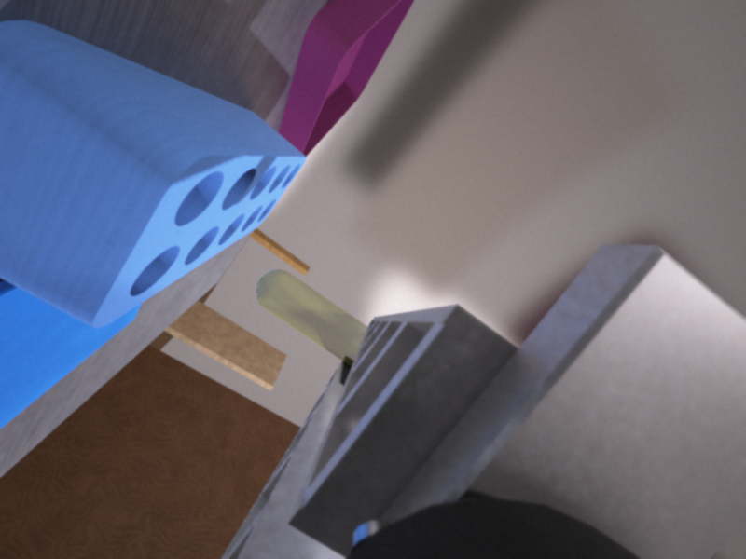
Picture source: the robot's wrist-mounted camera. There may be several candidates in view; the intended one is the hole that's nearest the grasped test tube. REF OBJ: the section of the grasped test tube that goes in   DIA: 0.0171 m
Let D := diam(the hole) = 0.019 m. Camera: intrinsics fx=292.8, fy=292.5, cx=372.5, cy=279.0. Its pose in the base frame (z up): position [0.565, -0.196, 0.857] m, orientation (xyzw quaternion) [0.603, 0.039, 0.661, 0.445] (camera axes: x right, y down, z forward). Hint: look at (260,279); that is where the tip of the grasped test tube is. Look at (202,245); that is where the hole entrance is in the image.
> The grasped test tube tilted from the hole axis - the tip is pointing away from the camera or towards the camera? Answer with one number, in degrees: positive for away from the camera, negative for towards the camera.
10
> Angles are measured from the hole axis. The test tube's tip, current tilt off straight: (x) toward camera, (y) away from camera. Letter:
y
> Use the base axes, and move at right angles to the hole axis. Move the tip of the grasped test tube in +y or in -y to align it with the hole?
-y
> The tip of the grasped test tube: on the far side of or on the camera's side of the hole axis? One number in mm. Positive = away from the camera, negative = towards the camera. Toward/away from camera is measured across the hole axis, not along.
-2.8
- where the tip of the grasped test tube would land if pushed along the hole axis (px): (204,240)
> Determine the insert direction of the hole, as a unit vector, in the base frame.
[0.00, 0.00, -1.00]
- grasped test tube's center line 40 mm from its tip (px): (342,334)
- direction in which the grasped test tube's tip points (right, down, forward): [-0.81, -0.58, -0.10]
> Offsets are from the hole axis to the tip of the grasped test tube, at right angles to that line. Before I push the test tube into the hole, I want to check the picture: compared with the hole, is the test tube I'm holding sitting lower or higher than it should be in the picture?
higher
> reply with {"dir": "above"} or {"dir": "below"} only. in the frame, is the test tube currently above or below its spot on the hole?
{"dir": "above"}
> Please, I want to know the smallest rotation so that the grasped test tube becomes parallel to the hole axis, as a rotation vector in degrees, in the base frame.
[7, 8, 0]
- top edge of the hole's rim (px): (218,226)
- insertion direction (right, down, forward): [-0.76, -0.59, -0.27]
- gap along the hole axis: 24.8 mm
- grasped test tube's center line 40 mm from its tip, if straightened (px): (339,332)
